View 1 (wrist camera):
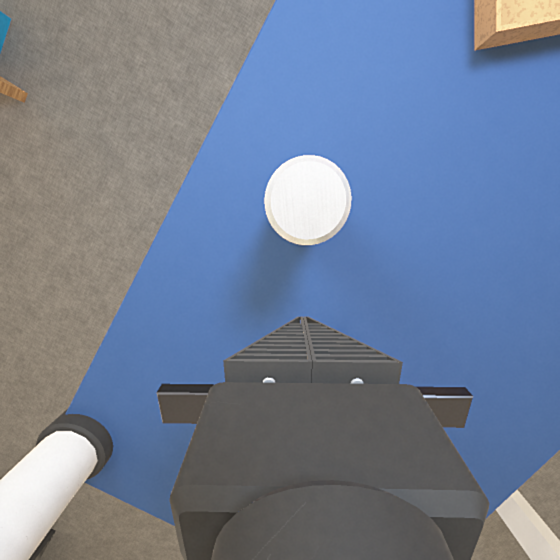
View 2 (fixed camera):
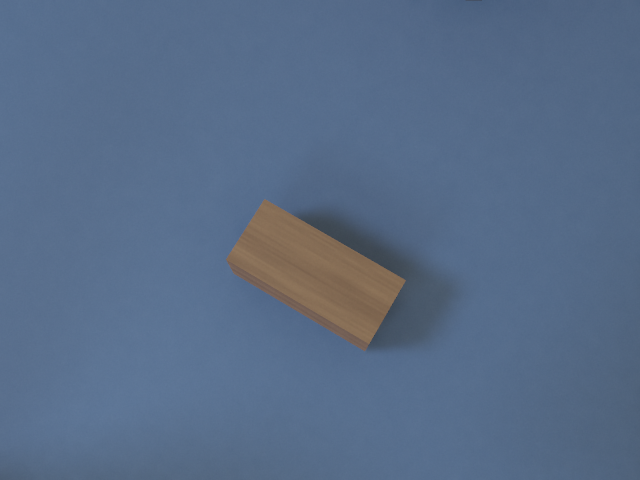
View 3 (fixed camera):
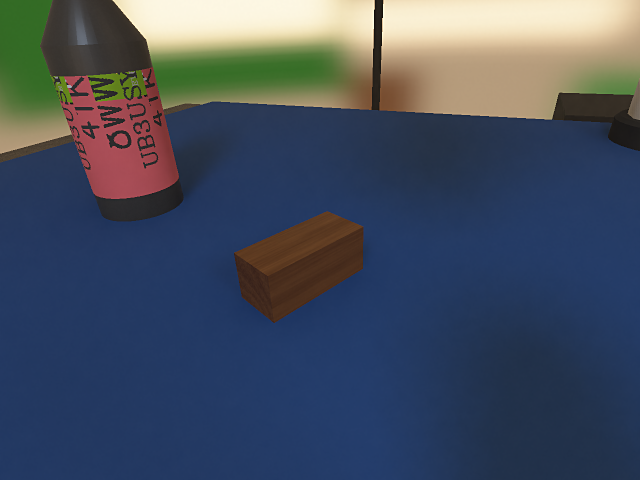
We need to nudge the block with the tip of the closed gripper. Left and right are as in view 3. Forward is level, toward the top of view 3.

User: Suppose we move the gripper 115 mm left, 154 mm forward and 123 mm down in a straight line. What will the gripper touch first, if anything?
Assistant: The bottle
